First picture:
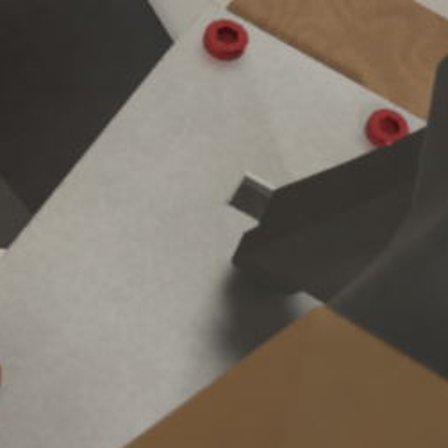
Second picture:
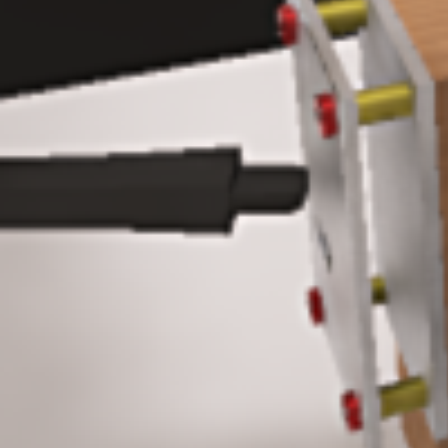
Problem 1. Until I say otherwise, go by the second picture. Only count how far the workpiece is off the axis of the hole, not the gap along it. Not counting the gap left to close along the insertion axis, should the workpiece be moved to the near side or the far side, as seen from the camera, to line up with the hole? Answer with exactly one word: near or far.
far
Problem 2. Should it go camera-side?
No.
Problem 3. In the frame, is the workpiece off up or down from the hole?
up
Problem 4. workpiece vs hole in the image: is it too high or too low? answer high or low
high
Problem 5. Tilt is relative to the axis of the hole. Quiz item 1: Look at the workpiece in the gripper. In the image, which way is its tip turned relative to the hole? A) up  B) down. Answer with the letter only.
B
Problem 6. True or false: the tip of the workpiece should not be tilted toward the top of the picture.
False
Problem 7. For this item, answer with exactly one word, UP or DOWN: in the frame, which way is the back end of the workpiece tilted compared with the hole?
UP
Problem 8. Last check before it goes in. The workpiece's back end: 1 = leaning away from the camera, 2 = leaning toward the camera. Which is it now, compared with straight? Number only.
1
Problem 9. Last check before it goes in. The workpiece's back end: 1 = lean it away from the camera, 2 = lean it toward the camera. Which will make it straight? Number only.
2
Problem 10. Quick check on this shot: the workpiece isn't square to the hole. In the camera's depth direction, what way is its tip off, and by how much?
Toward the camera, 14°
